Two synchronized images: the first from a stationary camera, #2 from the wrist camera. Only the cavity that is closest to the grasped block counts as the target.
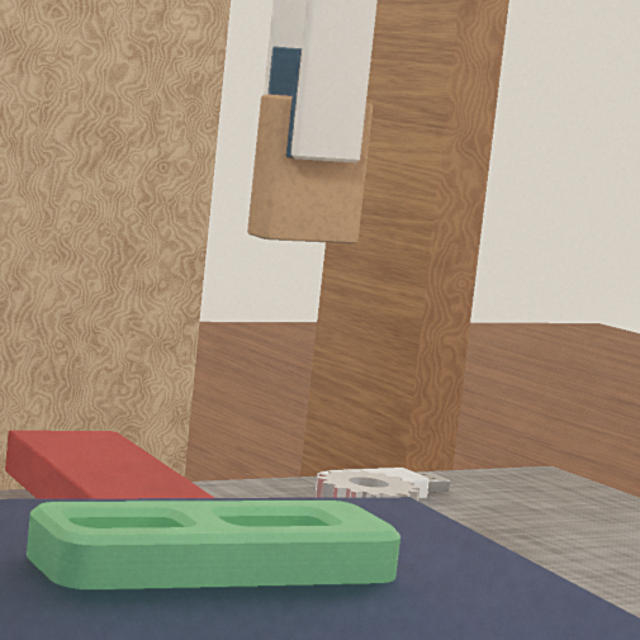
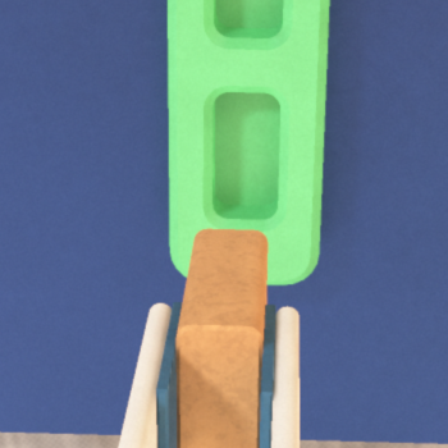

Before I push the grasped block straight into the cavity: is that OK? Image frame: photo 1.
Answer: Yes. It's lined up and straight, so slide it straight in.
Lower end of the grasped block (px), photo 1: [302, 239]
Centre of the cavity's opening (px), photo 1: [276, 516]
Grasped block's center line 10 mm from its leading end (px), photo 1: [306, 196]
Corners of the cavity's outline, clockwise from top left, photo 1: [213, 508], [314, 508], [339, 523], [236, 524]
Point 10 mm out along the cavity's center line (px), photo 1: [280, 475]
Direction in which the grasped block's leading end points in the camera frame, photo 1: [-0.08, 0.98, 0.15]
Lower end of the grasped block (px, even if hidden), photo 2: [230, 302]
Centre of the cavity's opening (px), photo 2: [245, 160]
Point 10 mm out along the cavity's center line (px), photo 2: [243, 177]
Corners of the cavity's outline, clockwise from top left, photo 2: [212, 94], [280, 96], [277, 223], [212, 221]
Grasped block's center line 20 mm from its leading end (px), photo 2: [223, 364]
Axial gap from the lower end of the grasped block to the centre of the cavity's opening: 67.3 mm
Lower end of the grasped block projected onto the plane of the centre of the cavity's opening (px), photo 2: [245, 156]
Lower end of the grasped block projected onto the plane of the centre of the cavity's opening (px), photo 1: [272, 516]
